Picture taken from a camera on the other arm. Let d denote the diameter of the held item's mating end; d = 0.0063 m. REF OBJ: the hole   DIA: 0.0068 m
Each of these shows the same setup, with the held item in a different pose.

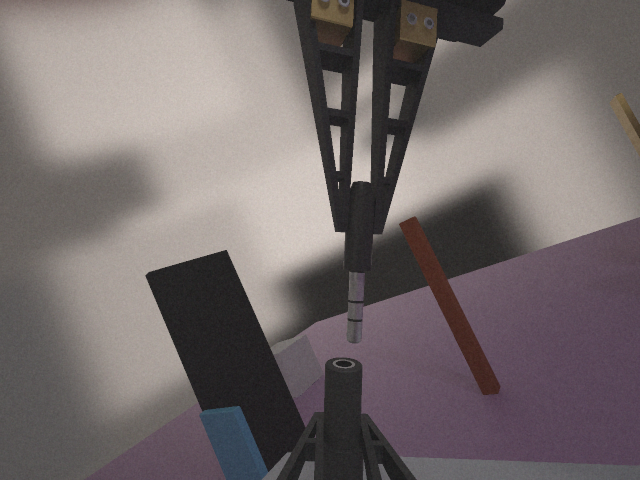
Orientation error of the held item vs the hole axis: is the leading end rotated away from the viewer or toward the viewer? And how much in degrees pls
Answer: Toward, 3 deg
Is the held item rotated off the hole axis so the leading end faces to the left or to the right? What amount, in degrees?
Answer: Left, 1 deg

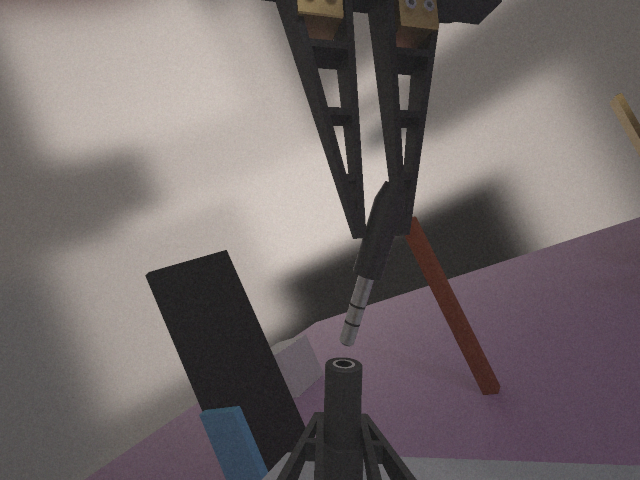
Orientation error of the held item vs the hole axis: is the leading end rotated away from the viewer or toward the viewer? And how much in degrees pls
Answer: Away, 7 deg
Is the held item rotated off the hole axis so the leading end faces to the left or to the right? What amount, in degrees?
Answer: Left, 15 deg

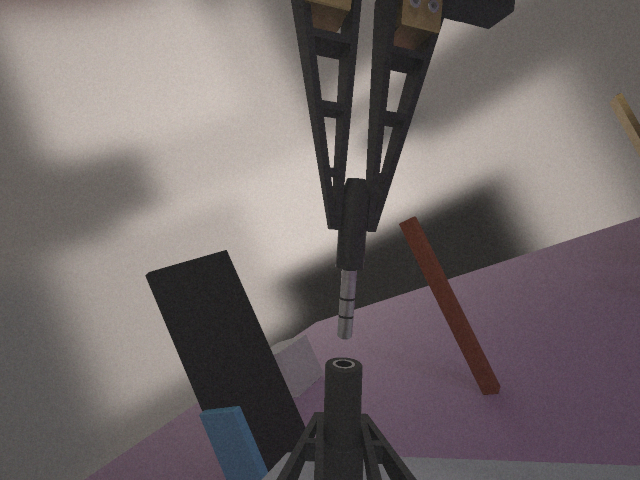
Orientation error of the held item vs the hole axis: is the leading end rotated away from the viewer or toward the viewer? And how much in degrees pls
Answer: Away, 3 deg
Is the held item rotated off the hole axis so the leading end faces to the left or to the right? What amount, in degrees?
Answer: Left, 3 deg

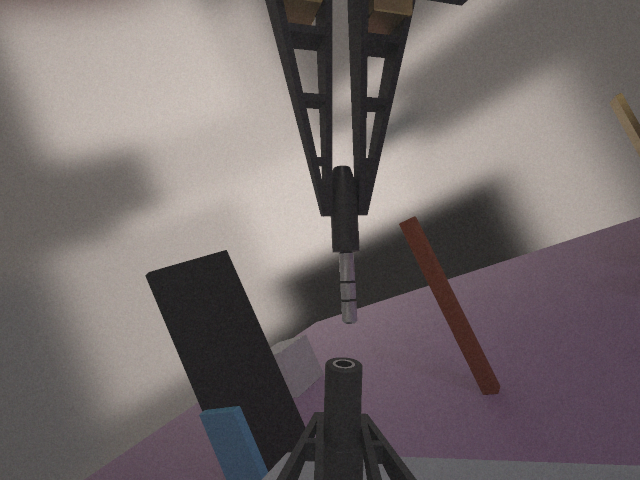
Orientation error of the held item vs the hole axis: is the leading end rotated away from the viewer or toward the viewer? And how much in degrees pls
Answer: Toward, 7 deg
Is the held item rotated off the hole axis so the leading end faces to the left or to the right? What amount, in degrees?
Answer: Right, 5 deg

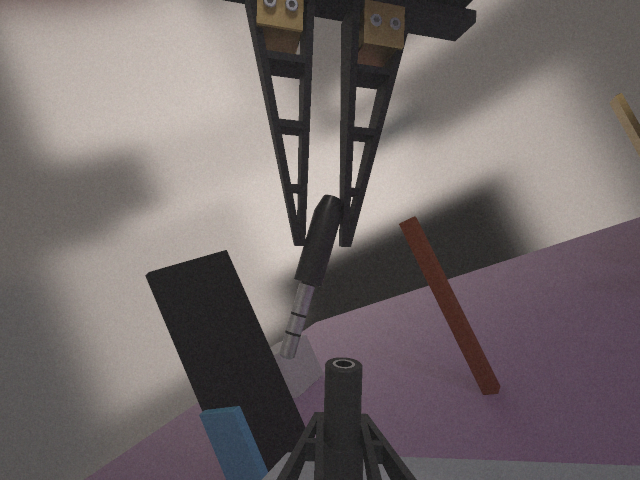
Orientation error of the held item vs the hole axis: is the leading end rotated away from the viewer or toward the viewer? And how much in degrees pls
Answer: Toward, 10 deg
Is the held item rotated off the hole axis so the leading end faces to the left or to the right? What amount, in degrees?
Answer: Left, 14 deg

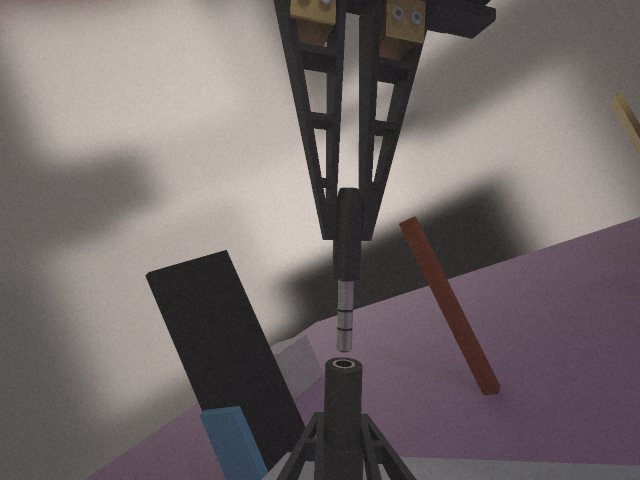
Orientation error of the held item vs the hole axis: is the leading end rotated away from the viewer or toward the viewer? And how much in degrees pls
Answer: 0 deg
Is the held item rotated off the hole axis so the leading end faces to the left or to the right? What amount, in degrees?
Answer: 0 deg

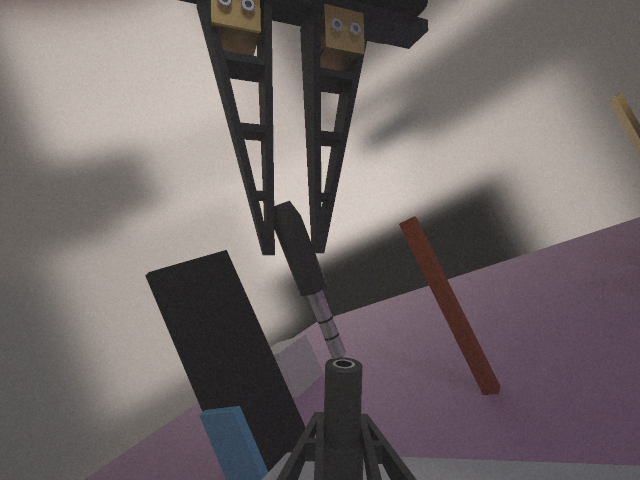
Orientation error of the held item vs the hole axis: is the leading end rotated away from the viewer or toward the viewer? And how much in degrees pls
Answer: Away, 7 deg
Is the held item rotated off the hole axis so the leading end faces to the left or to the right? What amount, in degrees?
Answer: Right, 22 deg

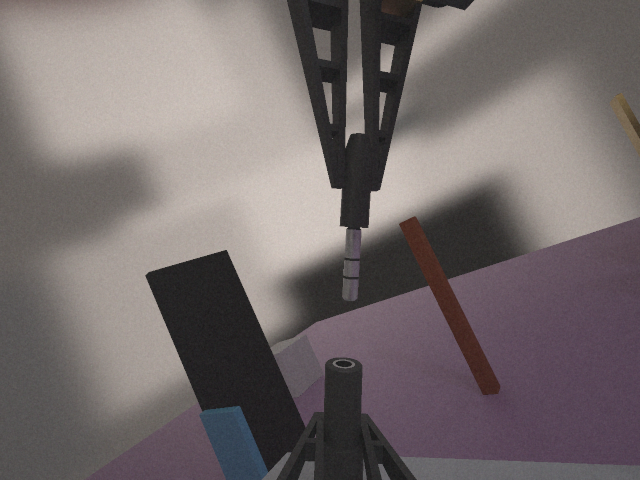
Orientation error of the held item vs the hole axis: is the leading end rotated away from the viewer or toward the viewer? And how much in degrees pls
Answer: Away, 2 deg
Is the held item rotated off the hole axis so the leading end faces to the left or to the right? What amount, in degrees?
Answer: Left, 2 deg
